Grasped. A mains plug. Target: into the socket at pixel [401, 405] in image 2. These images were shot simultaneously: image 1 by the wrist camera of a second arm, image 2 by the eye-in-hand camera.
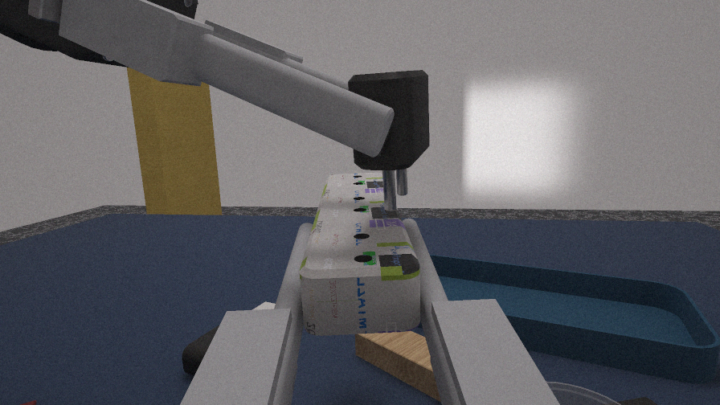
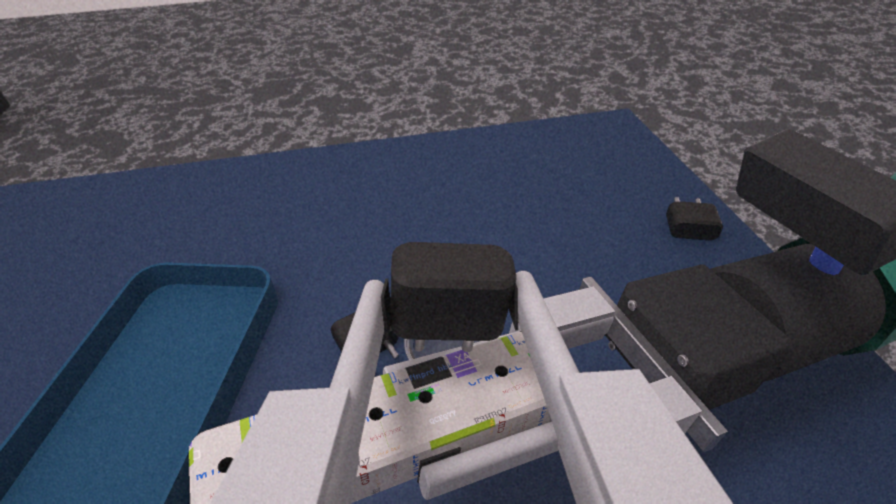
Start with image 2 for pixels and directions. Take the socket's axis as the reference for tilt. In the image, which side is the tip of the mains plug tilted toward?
Left
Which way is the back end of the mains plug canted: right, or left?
It's canted right.
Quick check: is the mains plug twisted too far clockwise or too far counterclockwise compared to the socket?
clockwise
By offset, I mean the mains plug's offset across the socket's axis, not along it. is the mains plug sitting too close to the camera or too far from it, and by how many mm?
too far from the camera, 21 mm
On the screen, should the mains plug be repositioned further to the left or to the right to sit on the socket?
It should be repositioned further to the left.
